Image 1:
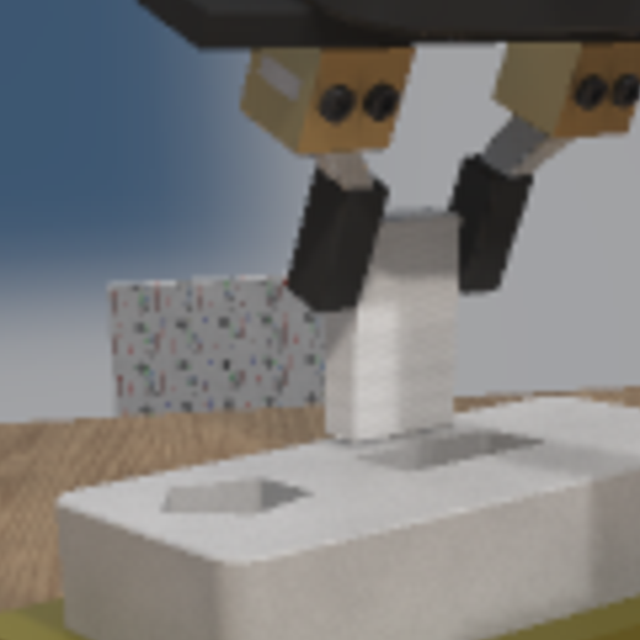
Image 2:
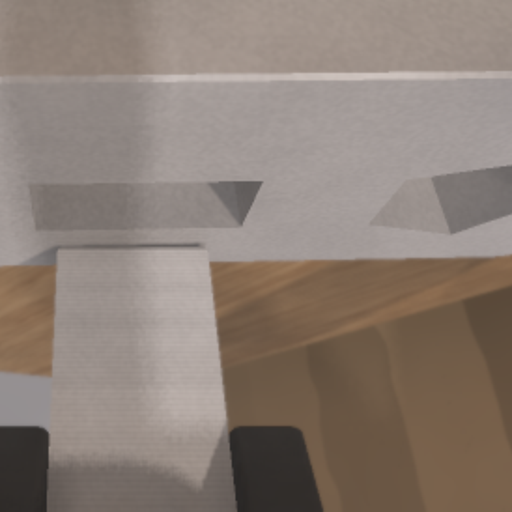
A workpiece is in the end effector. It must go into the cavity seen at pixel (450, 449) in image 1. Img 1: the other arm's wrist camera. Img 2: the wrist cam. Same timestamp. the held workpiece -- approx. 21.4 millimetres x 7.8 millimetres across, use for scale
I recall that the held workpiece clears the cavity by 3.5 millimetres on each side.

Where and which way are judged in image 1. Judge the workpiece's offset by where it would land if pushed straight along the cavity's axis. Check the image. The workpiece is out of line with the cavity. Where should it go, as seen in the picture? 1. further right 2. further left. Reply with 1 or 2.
1

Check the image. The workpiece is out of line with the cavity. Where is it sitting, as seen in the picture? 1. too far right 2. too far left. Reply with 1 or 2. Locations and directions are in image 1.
2

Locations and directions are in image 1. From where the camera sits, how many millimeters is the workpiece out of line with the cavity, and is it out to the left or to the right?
9.8 mm, to the left

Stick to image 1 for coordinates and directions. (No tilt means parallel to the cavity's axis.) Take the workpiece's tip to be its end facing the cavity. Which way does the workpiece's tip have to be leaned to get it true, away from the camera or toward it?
Toward

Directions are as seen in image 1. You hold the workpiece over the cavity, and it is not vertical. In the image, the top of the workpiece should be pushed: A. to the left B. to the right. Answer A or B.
A

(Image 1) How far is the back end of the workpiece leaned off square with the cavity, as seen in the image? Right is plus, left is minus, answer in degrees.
4°

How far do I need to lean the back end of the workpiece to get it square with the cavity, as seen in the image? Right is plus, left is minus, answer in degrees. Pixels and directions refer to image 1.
-4°

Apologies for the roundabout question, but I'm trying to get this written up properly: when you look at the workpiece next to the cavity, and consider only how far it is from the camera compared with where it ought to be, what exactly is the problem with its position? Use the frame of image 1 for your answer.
It's too far from the camera

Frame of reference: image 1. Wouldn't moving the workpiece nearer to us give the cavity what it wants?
Yes

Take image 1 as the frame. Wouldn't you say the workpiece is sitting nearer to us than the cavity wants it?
No
